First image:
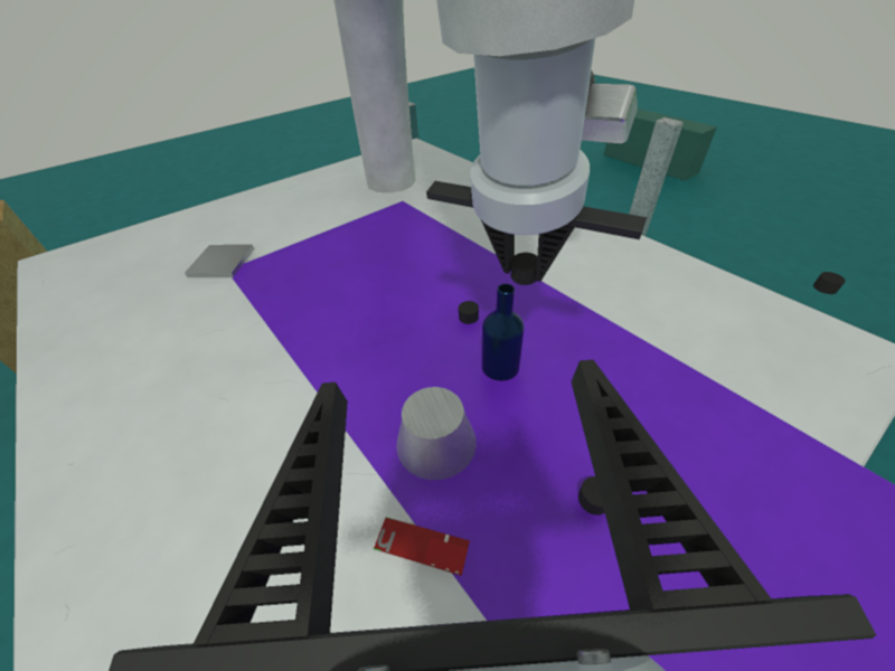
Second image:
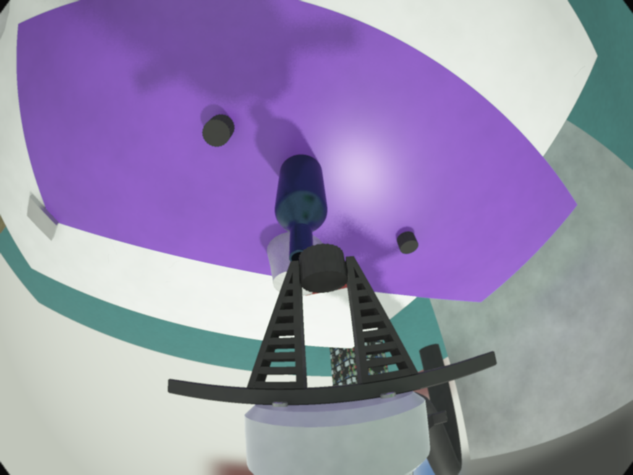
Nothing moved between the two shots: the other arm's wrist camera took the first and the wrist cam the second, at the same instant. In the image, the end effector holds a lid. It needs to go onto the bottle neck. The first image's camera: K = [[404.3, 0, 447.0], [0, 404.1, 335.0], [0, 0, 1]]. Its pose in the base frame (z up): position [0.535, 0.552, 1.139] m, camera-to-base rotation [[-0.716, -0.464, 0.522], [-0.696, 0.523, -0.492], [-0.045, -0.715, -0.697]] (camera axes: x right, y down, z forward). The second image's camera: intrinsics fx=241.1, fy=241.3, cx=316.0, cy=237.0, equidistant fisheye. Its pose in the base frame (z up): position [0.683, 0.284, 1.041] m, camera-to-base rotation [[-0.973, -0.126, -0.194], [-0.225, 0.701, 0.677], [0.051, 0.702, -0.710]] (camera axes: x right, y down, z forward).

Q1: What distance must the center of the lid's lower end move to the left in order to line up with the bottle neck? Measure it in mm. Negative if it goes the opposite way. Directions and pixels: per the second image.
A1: 9.0
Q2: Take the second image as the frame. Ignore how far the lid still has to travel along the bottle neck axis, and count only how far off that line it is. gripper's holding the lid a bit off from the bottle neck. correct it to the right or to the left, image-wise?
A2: to the left
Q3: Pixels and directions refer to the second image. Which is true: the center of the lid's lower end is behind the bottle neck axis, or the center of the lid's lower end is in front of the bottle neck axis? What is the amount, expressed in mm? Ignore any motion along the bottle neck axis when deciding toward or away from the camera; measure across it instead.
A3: in front, 9.5 mm
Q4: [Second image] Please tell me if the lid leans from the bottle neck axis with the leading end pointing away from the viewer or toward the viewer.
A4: toward
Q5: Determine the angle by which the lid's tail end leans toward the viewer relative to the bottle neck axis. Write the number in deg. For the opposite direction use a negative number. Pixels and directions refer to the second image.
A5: -7.0
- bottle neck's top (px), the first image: (505, 288)
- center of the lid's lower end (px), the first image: (524, 275)
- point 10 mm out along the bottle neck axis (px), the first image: (506, 276)
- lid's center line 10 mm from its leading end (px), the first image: (525, 264)
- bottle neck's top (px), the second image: (301, 258)
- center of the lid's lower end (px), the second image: (321, 256)
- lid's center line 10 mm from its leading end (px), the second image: (323, 277)
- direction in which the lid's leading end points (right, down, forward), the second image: [-0.09, -0.78, 0.62]
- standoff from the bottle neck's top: 7.7 mm
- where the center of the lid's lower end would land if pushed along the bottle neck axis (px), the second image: (320, 243)
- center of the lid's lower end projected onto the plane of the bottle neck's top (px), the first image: (523, 284)
